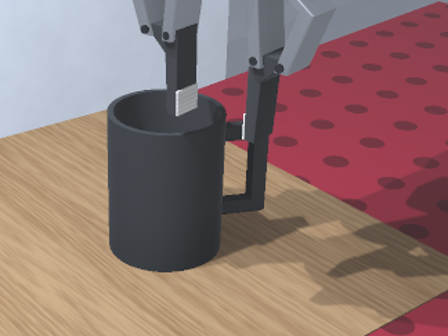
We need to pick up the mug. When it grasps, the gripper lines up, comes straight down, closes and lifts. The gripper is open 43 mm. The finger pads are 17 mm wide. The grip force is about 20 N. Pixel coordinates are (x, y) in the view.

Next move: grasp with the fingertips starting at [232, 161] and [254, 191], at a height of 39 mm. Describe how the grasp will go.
It's held firmly, and lifts cleanly.
